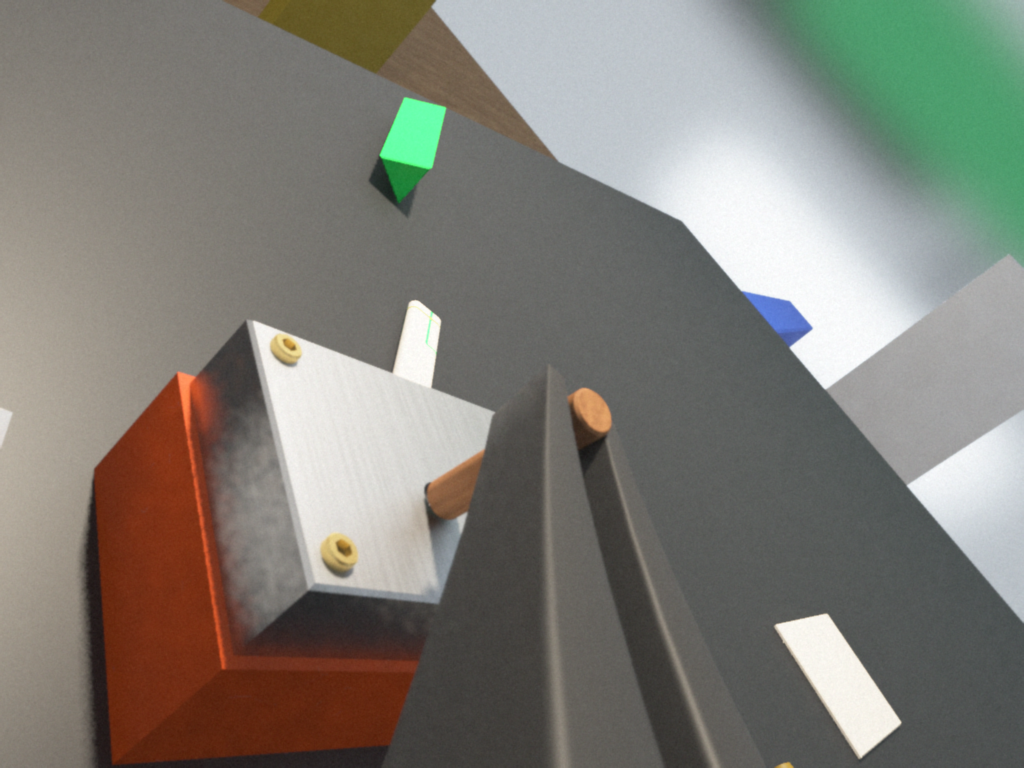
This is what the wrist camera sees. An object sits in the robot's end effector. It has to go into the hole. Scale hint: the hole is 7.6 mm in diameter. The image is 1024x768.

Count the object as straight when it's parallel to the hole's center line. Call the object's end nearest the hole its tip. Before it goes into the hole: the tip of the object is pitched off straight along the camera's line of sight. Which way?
Away from the lens

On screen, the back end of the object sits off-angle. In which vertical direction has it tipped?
Down

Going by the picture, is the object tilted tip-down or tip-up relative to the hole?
tip-up

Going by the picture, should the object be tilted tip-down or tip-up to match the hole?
tip-down

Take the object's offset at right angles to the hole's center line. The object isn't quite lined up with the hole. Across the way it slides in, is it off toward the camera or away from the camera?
toward
